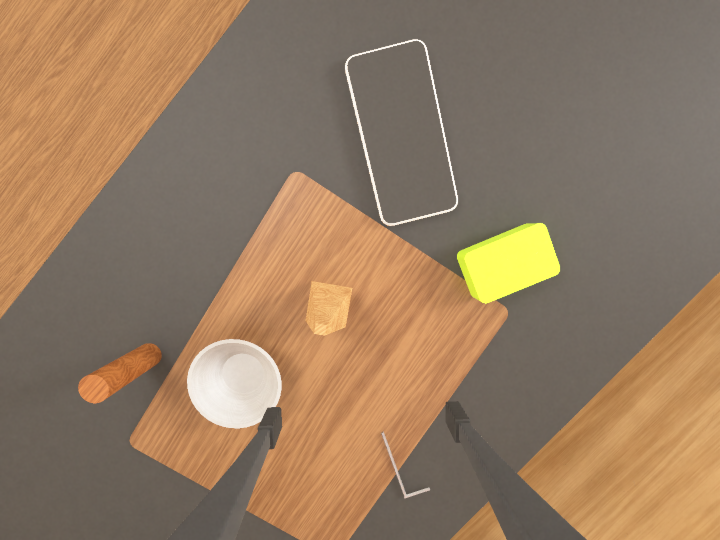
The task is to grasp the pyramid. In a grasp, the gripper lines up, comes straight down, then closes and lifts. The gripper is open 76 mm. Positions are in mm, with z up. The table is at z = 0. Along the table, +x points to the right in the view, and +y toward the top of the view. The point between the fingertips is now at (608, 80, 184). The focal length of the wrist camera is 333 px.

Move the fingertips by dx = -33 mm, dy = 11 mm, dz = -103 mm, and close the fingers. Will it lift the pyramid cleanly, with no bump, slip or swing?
Yes.

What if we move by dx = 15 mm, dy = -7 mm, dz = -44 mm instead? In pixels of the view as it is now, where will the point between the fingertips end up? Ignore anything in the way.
(386, 384)

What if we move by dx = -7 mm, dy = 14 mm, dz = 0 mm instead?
(348, 386)
